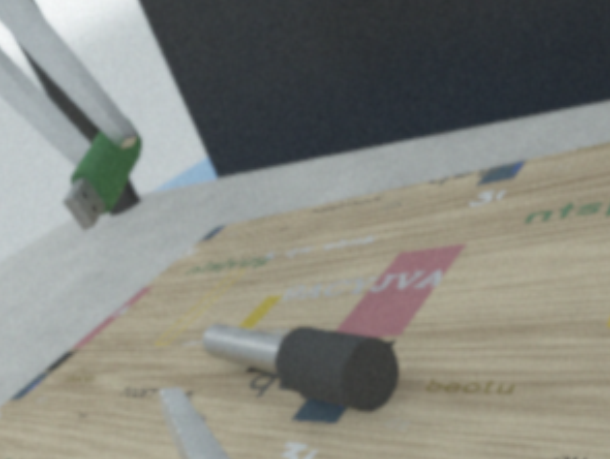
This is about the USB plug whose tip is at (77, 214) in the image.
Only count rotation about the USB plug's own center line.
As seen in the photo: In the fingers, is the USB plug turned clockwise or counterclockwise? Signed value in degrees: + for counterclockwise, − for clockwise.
-32
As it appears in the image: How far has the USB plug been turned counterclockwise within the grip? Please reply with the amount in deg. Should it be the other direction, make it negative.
-32
